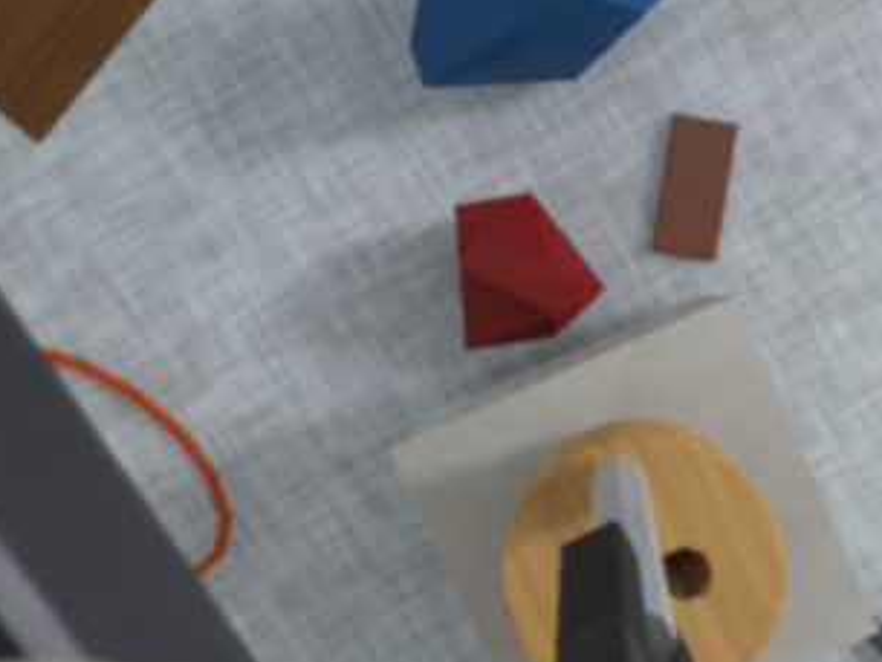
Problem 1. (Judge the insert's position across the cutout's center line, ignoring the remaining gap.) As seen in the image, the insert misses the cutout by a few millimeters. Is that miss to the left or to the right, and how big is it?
To the left, 11 mm
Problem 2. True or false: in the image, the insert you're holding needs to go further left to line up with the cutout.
False
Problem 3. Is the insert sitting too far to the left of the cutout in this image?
Yes
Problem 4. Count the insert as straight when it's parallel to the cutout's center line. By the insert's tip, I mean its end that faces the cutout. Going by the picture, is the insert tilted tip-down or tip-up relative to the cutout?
tip-up
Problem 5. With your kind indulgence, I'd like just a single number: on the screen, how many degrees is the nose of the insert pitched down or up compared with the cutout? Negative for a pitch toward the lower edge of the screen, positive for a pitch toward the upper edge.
+9°
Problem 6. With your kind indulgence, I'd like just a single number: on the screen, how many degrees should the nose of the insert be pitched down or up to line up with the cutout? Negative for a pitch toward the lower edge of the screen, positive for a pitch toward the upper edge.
-9°
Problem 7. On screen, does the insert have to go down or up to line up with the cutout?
Down
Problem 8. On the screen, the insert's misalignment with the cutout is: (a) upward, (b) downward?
(a) upward
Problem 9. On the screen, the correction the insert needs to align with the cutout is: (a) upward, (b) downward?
(b) downward
